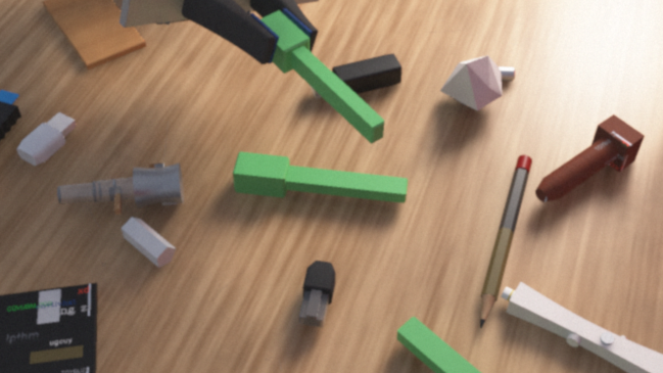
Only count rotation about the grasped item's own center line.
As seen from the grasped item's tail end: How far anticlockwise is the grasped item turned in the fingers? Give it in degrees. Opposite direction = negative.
-19.5
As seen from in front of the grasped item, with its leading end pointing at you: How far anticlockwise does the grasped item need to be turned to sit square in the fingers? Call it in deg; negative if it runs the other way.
-19.5
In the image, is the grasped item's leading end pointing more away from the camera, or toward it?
Toward
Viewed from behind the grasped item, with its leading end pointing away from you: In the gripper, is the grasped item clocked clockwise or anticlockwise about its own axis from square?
Clockwise
